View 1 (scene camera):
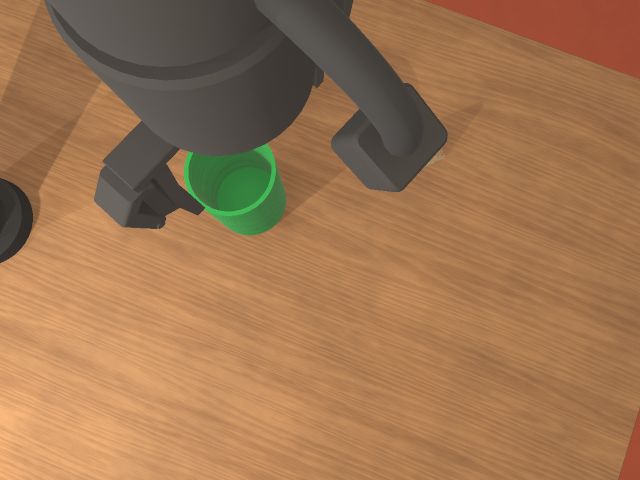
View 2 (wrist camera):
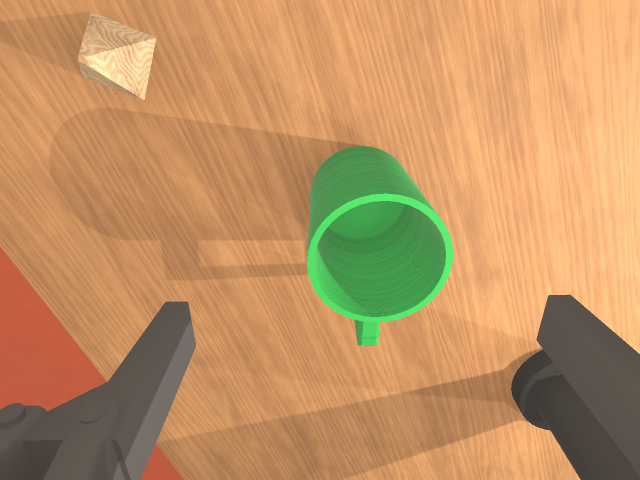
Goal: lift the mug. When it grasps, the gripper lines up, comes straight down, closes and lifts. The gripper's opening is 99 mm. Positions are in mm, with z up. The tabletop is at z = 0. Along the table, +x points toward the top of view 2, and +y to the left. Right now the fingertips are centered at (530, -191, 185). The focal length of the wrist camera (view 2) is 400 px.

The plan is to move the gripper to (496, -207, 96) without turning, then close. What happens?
It's held firmly, and lifts cleanly.
